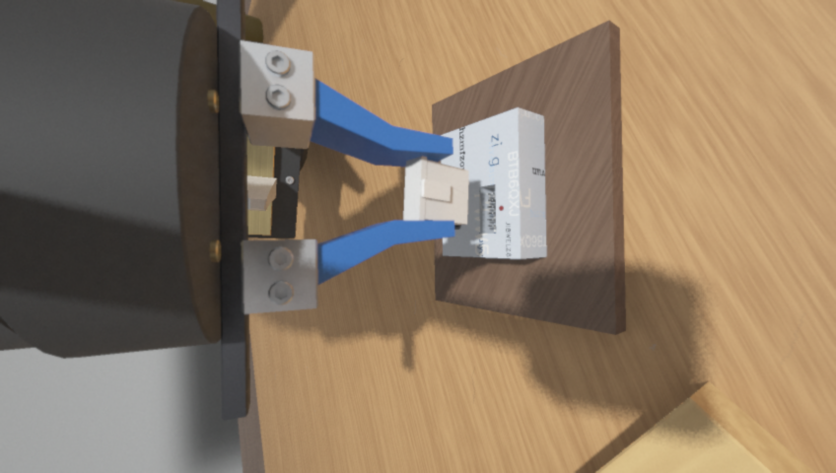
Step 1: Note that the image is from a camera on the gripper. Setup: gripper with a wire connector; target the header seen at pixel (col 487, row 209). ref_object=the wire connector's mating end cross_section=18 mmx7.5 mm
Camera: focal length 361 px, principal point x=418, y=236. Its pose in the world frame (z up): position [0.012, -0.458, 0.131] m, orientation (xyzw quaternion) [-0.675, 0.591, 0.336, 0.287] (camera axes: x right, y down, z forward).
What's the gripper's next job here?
Swing the wire connector's tail end 4° down in the image, pivoting on its leading end. Move the wire connector 3 mm down in the image and 6 mm away from the camera. Then slide it straight in.
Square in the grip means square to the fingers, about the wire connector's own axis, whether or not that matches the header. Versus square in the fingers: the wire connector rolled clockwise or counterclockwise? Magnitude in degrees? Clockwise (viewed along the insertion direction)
0°
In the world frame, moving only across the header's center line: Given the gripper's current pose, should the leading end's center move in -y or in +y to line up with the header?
+y
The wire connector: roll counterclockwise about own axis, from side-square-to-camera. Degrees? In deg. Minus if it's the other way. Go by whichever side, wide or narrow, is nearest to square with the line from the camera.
13
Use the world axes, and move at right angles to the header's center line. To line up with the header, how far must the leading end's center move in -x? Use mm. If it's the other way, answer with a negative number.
4
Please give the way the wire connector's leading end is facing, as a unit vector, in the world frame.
[-0.07, -0.01, -1.00]
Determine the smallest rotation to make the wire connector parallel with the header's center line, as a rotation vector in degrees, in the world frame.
[1, -4, 0]
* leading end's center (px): x=460, y=198
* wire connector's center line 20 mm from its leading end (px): x=414, y=190
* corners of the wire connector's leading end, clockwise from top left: x=454, y=173, x=469, y=170, x=467, y=224, x=452, y=225
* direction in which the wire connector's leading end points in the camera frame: [0.79, 0.06, 0.61]
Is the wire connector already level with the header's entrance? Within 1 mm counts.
no
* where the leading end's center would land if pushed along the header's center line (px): x=499, y=201
